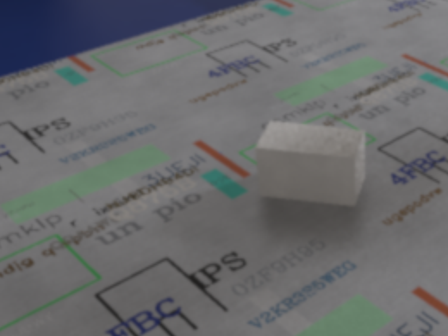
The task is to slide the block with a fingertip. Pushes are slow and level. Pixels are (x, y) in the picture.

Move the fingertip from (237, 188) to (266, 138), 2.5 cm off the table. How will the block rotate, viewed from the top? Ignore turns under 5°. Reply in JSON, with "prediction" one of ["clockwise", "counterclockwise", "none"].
{"prediction": "clockwise"}
